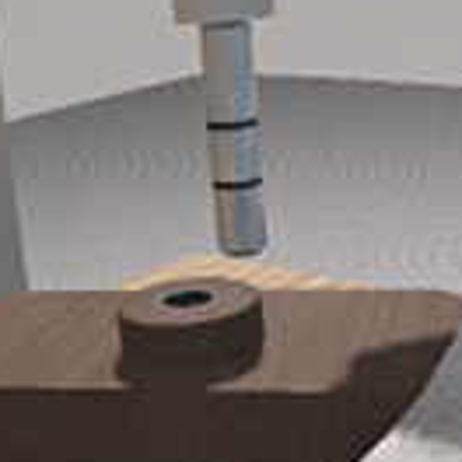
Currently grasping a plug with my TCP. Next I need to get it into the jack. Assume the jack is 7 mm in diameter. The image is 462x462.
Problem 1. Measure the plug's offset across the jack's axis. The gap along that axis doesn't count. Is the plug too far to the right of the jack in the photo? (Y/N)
Y
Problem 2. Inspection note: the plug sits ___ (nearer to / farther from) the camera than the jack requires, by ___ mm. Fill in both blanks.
Nearer to, 10.6 mm
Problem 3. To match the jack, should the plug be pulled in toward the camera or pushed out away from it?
Pushed out
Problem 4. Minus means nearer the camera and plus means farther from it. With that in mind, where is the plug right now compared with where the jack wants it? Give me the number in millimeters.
-10.6 mm
